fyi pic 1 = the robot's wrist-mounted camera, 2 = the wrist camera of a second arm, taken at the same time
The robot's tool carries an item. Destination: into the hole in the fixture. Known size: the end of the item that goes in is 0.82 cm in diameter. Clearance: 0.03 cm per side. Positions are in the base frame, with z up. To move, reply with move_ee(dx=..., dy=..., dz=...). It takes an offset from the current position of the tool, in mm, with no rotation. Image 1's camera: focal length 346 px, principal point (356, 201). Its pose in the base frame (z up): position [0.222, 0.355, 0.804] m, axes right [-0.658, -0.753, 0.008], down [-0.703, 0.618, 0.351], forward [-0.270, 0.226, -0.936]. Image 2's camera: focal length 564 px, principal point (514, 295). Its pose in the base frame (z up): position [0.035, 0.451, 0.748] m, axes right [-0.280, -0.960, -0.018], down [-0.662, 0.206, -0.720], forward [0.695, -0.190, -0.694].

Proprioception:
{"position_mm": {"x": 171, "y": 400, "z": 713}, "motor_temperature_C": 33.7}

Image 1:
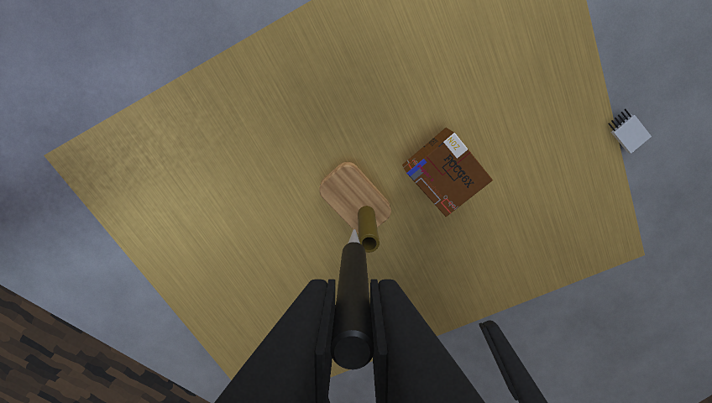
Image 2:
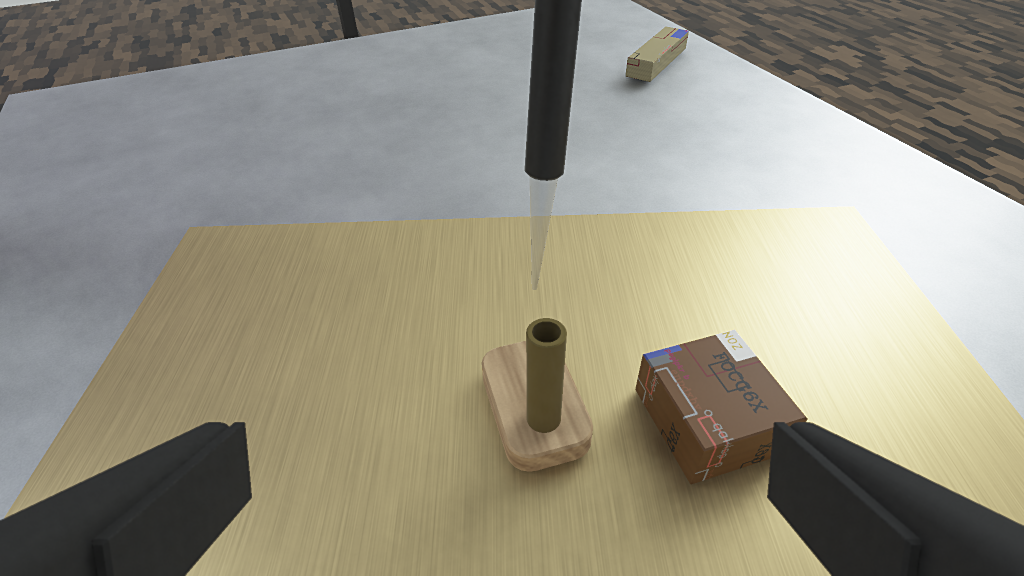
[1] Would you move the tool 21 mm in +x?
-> move_ee(dx=21, dy=0, dz=0)
